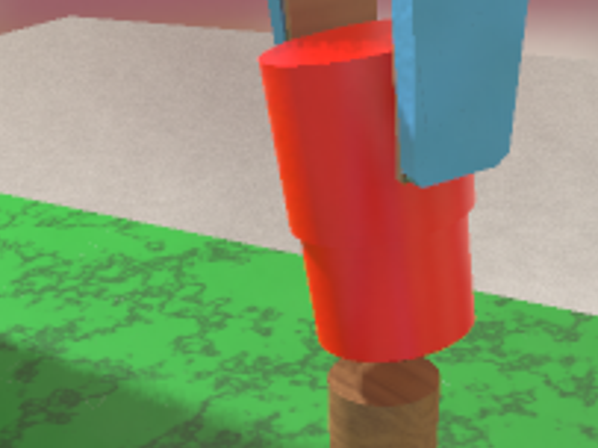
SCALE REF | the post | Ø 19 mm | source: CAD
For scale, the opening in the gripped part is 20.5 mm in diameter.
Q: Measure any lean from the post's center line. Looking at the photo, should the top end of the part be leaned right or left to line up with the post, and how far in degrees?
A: Right, 7.7°

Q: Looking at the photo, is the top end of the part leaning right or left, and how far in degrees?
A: Left, 7.7°

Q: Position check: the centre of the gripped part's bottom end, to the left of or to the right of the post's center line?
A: Right

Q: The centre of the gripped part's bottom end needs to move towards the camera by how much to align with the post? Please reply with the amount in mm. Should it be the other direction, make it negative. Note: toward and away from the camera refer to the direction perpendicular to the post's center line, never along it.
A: 1

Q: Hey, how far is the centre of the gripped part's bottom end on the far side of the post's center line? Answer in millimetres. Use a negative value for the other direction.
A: 1

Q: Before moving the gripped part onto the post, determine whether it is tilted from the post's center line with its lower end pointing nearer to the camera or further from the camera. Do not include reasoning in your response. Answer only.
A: Nearer

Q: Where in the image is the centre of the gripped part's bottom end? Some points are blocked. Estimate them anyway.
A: [395, 326]

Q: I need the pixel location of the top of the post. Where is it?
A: [383, 376]

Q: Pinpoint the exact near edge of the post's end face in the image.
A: [383, 406]

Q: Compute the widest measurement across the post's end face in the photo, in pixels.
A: 113

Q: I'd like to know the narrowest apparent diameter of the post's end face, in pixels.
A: 57

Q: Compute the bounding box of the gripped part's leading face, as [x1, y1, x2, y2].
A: [318, 293, 474, 363]

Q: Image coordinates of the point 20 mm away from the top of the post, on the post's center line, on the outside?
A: [385, 264]

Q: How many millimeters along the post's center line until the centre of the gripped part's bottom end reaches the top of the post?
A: 9 mm

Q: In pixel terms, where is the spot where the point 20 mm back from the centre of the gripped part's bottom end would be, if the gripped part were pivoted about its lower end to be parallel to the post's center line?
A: [398, 205]
